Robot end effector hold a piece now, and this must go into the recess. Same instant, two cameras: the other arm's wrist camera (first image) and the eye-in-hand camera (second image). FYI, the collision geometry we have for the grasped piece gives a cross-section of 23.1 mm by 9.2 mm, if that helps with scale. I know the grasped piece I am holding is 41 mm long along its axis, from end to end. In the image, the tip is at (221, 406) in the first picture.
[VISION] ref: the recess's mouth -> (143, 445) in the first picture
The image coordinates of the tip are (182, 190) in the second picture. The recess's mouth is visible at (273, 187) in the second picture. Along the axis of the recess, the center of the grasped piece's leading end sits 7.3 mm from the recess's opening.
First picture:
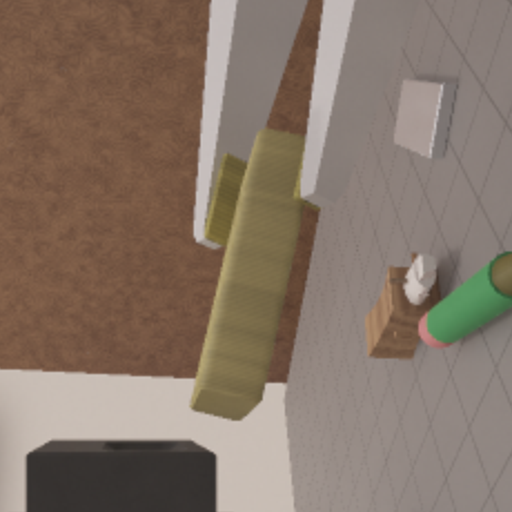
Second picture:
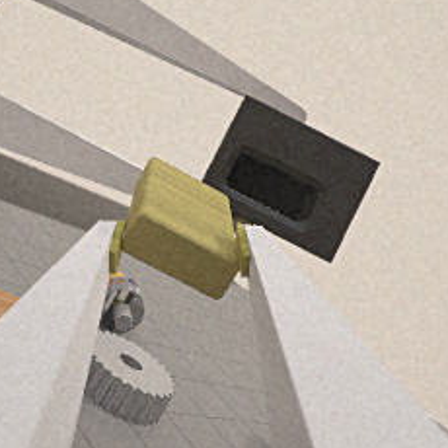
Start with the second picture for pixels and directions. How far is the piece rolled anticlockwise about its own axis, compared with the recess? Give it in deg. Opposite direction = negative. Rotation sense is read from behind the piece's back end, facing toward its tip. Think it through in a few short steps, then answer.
Across its tip, its midline runs from (144, 170) to (220, 211)
Matched to the recess, that would run from (144, 172) to (220, 209)
So it's rolled about 3° clockwise
Answer: -3
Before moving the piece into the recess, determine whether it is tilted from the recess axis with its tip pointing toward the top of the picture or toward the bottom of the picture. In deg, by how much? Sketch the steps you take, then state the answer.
Tip at (182, 190)
30 mm back along its center line: (181, 236)
If it were straight, that would be at (179, 196)
The difference has a component of 39.7 px toward the bottom of the picture
At about 4.76 px/mm, that's 39.7 / 4.76 = 8.3 mm
Its back end leans asin(8.3 / 30) = 16° that way, so its tip points toward the top of the picture
Answer: Up, 16°
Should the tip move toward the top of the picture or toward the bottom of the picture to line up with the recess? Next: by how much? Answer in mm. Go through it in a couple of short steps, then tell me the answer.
Tip at (182, 190), recess at (273, 187)
Gap along the axis ≈ 7.3 mm
Pushed straight in, it lands at (183, 189)
Its miss has a component of 1.7 px toward the bottom of the picture
Scale that way ≈ 3.74 px/mm
Offset = 1.7 / 3.74 = 0.5 mm
Answer: Up, 0.5 mm
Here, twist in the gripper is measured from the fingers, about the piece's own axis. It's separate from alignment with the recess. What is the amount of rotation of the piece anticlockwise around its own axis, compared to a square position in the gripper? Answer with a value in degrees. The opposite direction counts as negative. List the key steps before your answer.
Across its tip, its midline runs from (144, 170) to (220, 211)
Square in the fingers, that would run from (139, 189) to (225, 192)
So it's rolled about 28° clockwise
Answer: -28
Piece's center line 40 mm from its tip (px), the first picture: (275, 172)
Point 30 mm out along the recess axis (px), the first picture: (143, 283)
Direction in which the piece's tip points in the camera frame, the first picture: [-0.24, 0.96, -0.17]
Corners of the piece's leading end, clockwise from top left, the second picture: (152, 156), (228, 197), (211, 224), (137, 183)
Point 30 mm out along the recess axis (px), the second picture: (289, 193)
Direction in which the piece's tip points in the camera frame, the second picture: [-0.02, -0.21, 0.98]
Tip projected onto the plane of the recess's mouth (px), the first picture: (222, 453)
